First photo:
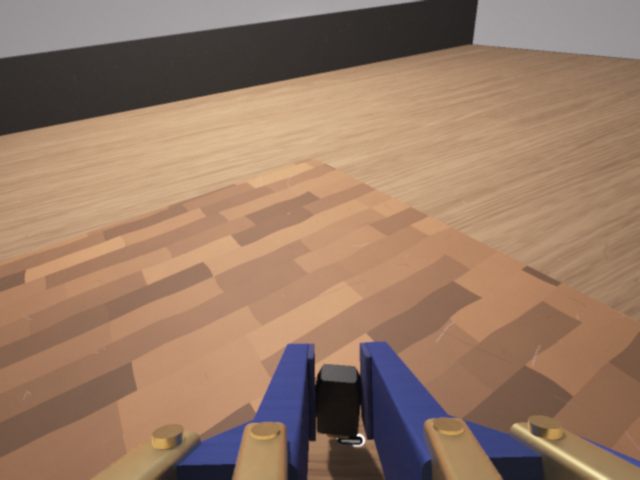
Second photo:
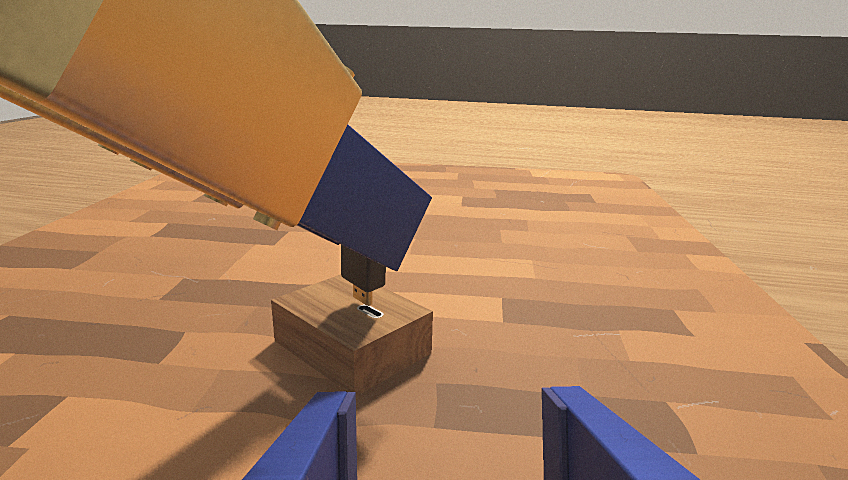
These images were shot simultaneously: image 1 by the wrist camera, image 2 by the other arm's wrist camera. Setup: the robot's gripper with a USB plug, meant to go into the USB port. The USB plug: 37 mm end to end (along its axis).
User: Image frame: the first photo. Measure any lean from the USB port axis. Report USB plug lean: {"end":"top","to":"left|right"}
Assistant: {"end":"top","to":"right"}
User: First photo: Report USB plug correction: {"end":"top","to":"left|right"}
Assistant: {"end":"top","to":"left"}
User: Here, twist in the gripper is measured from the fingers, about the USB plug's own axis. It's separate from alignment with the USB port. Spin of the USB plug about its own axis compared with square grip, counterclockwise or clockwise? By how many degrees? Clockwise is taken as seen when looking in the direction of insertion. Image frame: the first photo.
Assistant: Clockwise, 7°
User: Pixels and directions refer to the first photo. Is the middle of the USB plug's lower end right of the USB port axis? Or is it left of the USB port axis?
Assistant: Left
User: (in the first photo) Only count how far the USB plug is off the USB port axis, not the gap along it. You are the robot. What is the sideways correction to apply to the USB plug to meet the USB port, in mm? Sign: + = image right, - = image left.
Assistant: +4.4 mm
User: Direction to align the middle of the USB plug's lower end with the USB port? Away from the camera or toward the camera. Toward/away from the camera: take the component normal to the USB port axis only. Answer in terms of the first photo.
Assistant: Toward
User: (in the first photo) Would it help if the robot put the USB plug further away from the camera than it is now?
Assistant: No
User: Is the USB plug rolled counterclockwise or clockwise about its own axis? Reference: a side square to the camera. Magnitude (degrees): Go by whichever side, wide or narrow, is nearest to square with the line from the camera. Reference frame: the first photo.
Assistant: Clockwise, 3°
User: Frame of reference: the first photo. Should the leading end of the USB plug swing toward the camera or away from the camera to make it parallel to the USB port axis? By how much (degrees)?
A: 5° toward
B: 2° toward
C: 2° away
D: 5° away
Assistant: B
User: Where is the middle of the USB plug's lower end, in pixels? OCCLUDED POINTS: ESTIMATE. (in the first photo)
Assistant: (337, 434)
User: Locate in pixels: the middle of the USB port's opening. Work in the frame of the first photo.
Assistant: (350, 440)
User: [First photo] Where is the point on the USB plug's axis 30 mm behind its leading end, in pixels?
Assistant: (338, 386)
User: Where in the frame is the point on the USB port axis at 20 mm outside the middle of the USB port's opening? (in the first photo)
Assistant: (347, 408)
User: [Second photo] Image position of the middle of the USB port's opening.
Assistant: (370, 311)
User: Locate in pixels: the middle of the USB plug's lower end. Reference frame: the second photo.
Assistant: (362, 300)
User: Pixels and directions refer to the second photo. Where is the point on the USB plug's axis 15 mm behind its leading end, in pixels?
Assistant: (363, 258)
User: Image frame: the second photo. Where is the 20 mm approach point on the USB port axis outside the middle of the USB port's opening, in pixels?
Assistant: (369, 252)
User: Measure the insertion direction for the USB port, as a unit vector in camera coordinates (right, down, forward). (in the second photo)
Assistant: [-0.02, 0.93, 0.36]
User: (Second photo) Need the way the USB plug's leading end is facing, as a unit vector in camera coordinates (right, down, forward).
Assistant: [-0.07, 0.90, 0.42]
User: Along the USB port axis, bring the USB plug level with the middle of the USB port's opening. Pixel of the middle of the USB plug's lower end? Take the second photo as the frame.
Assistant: (362, 305)
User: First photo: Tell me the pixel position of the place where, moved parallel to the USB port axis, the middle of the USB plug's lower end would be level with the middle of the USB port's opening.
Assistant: (337, 437)
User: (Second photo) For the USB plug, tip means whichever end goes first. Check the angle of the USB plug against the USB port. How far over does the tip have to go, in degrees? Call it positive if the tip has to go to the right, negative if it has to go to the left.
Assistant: +2°
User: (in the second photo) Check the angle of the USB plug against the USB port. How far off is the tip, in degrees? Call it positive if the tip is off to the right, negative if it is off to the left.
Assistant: -2°
